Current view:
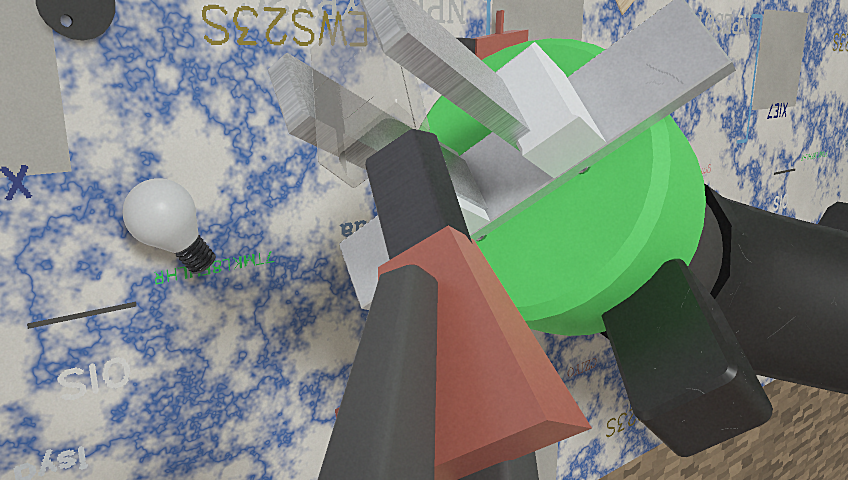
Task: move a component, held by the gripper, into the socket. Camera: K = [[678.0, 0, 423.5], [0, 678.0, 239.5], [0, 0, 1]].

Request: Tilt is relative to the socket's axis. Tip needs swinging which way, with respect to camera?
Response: Away from the camera.

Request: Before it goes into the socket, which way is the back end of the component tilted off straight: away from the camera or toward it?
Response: The back end is tilted 13° away from the camera.

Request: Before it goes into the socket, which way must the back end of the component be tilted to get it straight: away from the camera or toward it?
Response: The back end must be tilted 13° toward the camera.

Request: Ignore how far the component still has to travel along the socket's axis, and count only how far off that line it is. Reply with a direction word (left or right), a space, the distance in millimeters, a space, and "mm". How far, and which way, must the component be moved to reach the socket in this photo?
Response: left 4 mm

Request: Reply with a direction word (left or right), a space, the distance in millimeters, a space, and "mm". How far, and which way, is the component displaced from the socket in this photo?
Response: right 4 mm

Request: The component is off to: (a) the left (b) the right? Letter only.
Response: b

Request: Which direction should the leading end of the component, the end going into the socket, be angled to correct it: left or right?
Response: right

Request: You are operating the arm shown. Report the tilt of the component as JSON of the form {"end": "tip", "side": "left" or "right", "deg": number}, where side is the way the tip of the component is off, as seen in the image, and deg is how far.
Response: {"end": "tip", "side": "left", "deg": 4}

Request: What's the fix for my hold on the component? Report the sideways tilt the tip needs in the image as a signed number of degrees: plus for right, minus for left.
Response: 4°

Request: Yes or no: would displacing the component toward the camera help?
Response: No

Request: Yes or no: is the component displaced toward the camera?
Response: Yes
